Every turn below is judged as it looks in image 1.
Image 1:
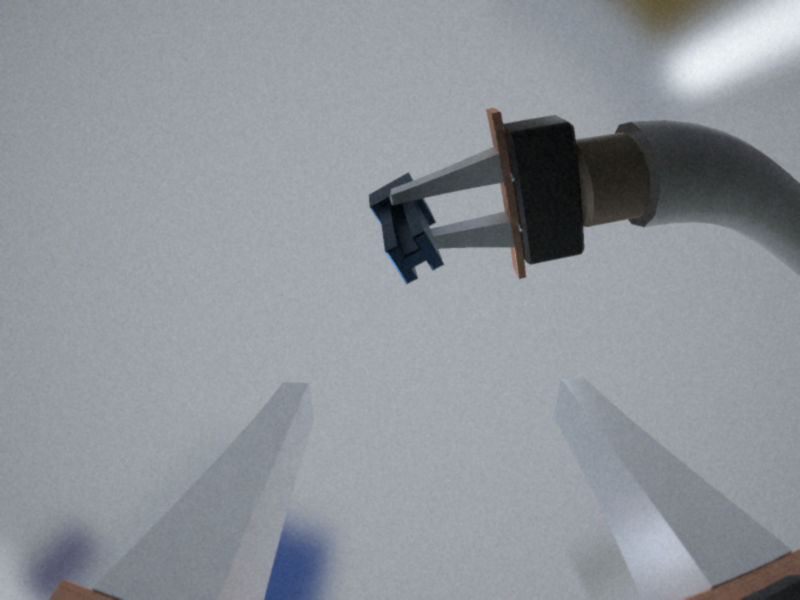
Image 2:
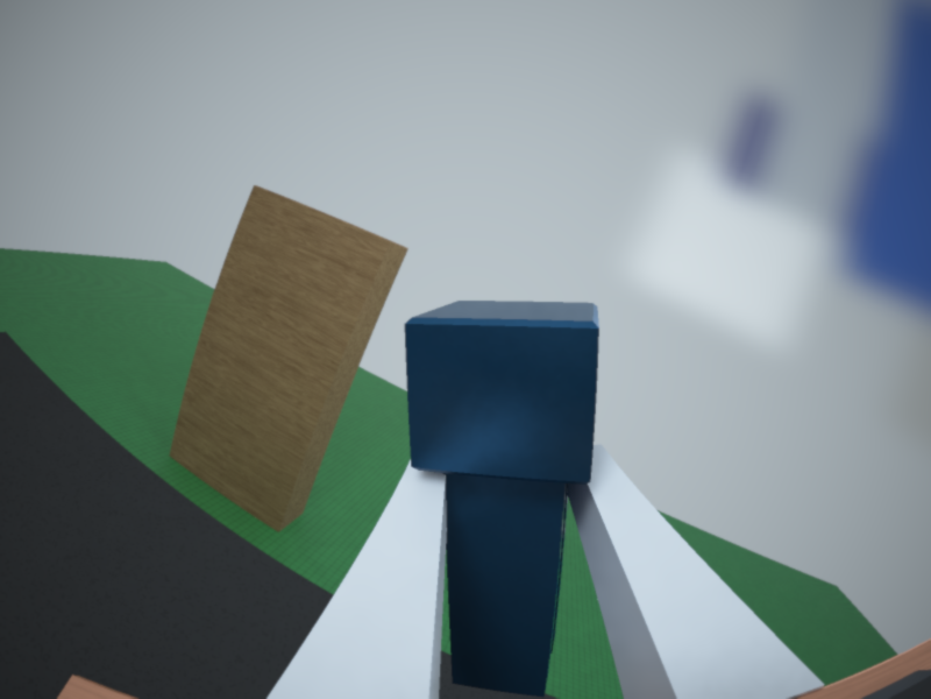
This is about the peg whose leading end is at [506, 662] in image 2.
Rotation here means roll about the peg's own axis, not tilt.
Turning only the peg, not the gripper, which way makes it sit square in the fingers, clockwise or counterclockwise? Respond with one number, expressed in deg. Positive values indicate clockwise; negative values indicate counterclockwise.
15
